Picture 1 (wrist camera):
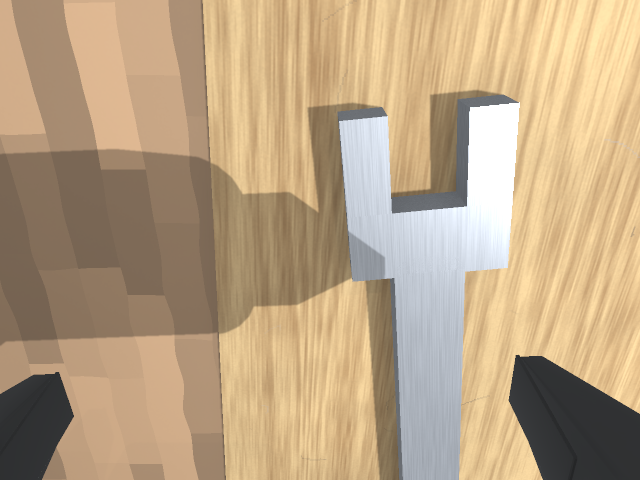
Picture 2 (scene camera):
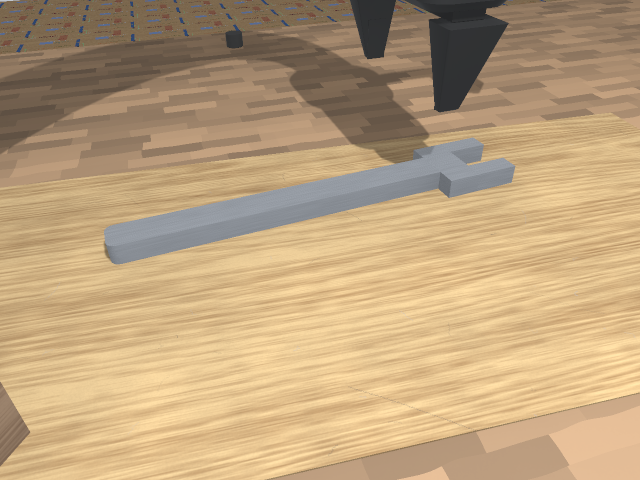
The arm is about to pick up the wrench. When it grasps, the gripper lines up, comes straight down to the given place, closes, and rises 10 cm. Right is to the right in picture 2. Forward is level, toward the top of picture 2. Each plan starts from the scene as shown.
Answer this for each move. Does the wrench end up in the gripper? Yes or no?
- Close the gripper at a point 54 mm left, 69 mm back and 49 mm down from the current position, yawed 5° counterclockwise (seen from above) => Yes
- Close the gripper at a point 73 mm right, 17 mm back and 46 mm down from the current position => No
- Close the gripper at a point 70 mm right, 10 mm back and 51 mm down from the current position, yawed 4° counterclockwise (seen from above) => No
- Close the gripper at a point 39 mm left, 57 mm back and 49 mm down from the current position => Yes
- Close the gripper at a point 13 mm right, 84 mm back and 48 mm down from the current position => No
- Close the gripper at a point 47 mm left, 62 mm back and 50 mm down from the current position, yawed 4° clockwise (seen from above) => Yes
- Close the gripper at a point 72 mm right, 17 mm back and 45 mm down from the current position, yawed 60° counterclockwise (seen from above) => No
